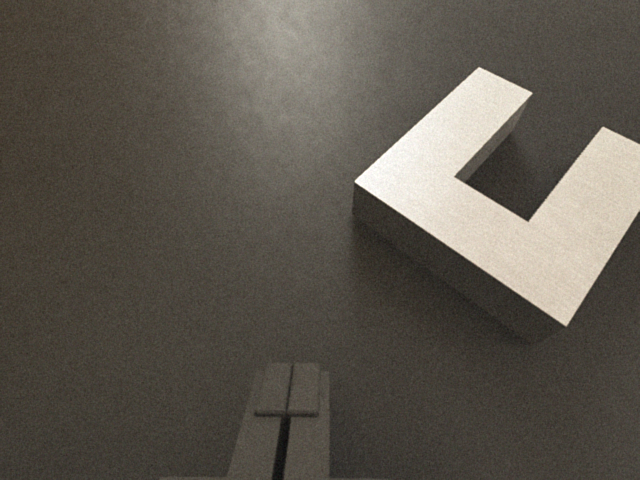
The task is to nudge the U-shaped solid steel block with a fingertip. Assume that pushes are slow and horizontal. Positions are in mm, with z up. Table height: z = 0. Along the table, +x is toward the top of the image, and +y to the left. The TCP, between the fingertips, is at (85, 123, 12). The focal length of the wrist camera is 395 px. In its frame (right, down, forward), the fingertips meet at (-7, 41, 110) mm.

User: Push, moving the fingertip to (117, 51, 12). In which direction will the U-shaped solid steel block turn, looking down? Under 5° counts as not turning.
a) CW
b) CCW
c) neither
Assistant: b

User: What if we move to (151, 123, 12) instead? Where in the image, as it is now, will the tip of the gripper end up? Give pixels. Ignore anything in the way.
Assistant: (300, 195)
